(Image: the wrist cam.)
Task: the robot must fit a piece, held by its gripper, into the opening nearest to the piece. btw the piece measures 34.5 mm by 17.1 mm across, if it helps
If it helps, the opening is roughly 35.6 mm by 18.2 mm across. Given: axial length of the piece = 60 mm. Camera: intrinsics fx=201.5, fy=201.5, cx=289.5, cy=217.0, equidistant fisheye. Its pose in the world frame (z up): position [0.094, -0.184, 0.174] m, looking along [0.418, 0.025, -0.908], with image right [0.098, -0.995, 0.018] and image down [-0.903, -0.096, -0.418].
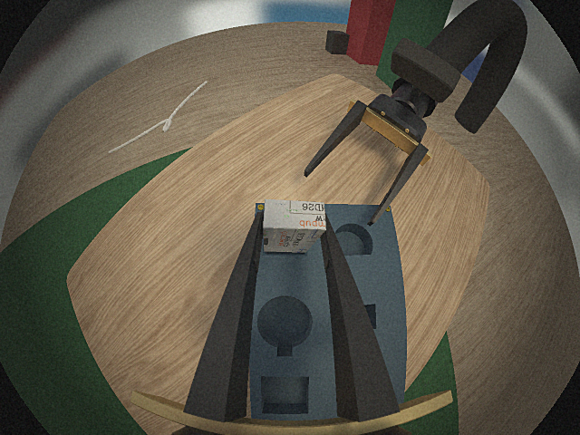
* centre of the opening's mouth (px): (285, 243)
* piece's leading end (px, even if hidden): (285, 242)
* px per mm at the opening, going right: 1.1
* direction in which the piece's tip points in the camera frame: [-0.11, 0.37, 0.92]
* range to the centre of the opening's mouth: 18.0 cm
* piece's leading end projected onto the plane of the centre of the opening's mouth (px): (285, 246)
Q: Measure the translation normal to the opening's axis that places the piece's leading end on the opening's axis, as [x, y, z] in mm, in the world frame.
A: [2.2, 0.3, 0.0]
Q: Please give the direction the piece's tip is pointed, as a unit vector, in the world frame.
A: [0.04, 0.10, -0.99]
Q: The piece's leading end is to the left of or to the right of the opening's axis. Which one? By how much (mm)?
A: 0.0 mm
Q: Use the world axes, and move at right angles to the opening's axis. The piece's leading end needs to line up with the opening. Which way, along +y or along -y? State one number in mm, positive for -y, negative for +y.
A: -0.3
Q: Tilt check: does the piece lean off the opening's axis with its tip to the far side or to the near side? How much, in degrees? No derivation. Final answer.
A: far side, 3°
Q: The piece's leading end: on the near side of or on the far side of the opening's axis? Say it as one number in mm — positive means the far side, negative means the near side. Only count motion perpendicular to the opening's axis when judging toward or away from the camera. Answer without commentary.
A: -2.2
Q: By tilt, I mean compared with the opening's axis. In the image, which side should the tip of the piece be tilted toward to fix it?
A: Right
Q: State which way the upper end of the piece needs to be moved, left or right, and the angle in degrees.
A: Left, 5 degrees
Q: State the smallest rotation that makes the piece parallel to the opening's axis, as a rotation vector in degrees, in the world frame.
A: [-6, 2, 0]
